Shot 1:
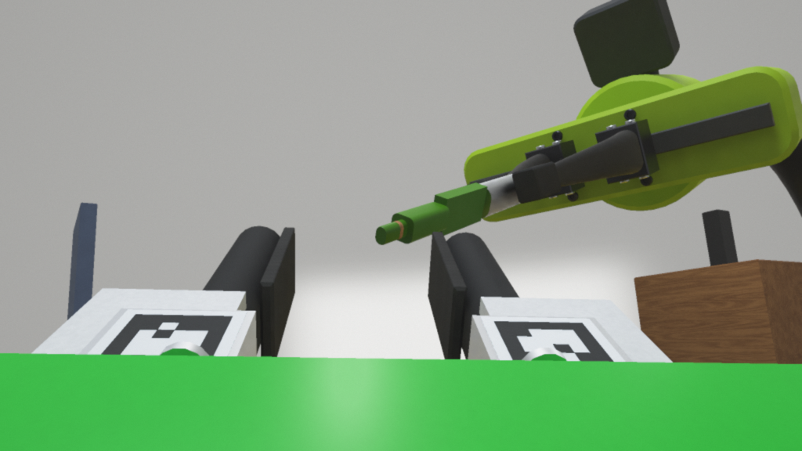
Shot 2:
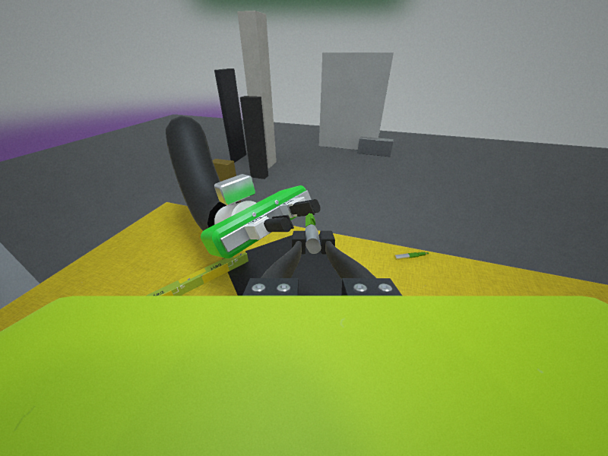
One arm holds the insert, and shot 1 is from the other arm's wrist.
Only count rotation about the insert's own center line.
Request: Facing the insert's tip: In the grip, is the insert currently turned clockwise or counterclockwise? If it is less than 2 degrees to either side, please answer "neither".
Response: Clockwise
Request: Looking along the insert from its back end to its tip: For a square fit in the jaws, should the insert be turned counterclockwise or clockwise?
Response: Clockwise
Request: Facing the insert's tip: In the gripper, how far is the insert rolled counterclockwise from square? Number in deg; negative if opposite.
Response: -29
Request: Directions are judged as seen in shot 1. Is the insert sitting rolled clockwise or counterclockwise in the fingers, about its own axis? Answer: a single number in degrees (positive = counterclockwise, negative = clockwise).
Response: -29
